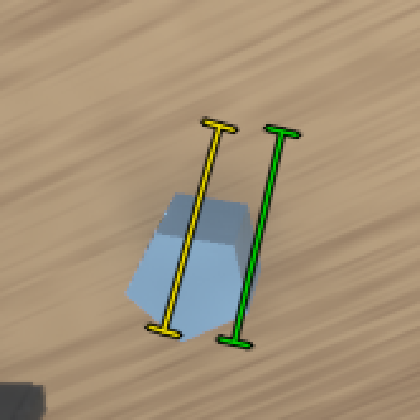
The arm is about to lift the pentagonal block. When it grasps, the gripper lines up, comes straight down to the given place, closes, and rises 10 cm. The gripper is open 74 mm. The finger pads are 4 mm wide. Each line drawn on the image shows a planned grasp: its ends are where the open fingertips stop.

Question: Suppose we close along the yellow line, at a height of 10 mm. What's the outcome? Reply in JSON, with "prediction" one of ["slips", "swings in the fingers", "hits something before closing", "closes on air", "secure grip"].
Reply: {"prediction": "secure grip"}
